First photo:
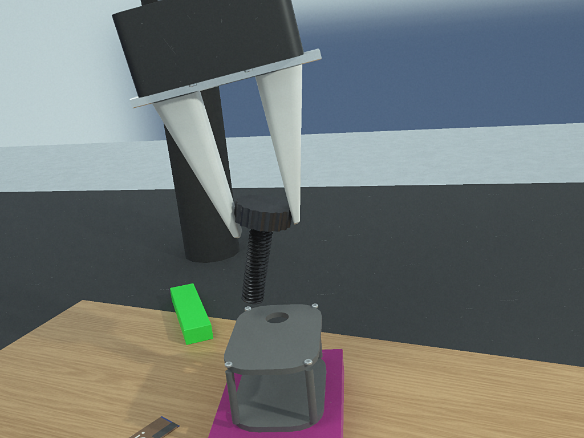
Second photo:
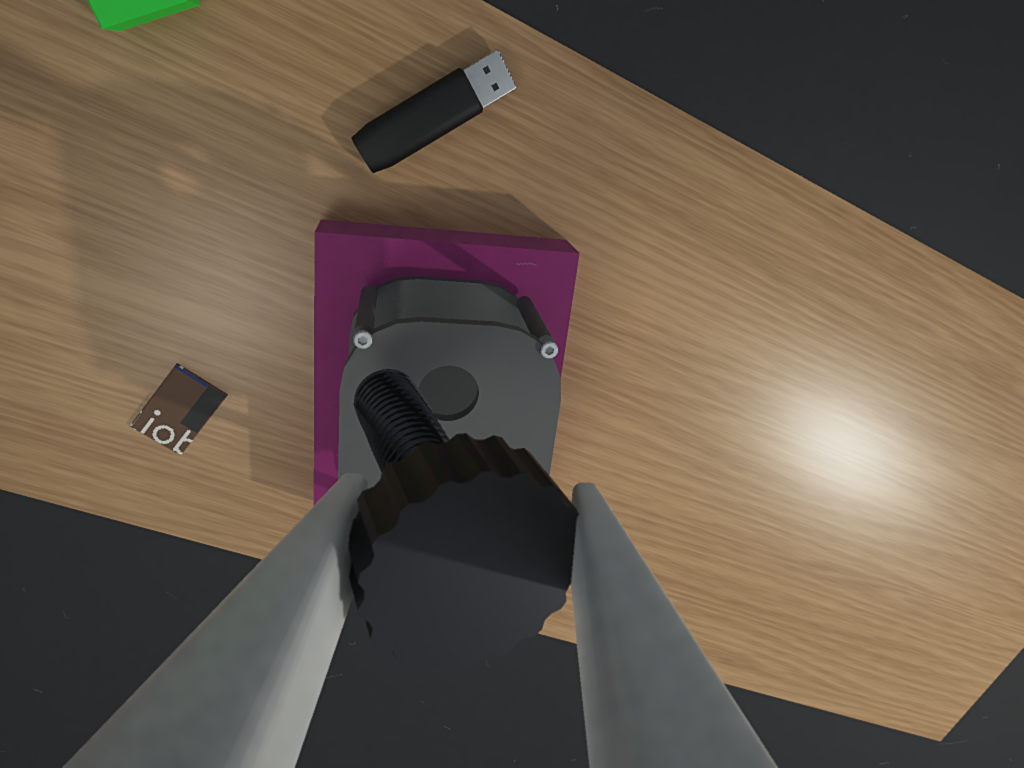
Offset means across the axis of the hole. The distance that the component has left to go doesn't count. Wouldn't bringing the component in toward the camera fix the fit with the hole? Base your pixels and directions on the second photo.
No
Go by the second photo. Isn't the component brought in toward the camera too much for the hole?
Yes
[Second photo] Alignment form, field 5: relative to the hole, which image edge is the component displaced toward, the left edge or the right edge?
Left edge
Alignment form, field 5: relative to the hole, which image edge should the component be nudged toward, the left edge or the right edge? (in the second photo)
Right edge
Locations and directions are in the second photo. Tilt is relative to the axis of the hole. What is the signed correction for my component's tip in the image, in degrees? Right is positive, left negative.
13°
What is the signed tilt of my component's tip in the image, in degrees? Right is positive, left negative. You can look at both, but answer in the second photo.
-13°
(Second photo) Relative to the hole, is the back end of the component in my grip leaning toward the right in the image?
Yes
